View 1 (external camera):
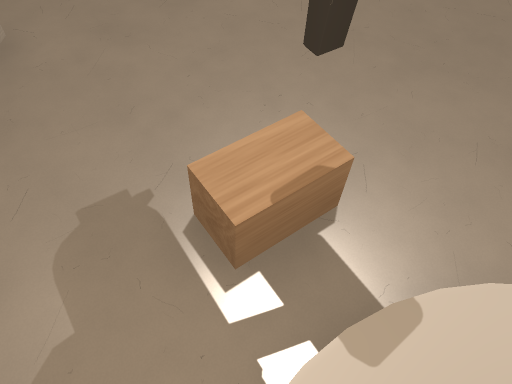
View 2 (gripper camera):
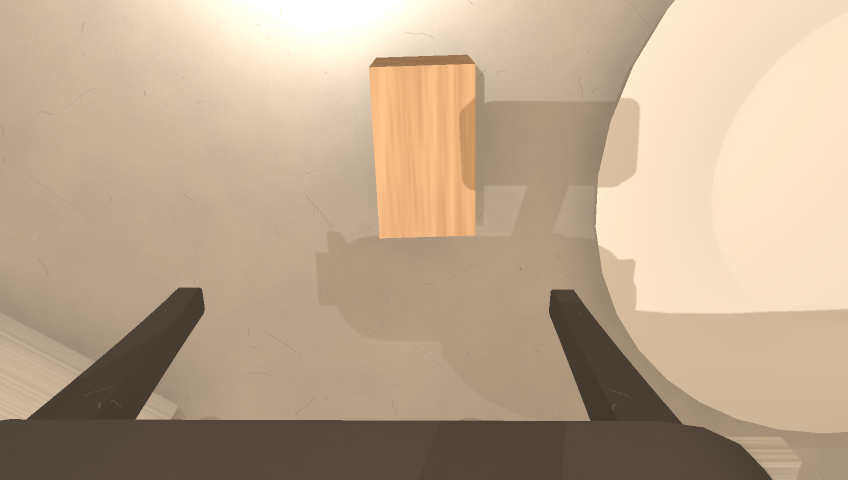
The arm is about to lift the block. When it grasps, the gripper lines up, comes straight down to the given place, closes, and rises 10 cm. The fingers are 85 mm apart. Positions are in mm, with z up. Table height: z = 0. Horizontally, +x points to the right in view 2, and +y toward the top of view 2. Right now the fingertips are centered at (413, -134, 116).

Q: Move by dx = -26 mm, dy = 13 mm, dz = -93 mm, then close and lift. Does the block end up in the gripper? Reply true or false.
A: false

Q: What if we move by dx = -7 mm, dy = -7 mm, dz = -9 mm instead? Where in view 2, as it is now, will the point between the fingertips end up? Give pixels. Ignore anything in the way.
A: (354, 309)

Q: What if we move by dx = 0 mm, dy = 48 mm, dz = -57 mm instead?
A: (384, 72)

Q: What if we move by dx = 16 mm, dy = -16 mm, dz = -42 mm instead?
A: (437, 283)

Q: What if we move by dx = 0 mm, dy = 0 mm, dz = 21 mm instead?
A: (370, 345)
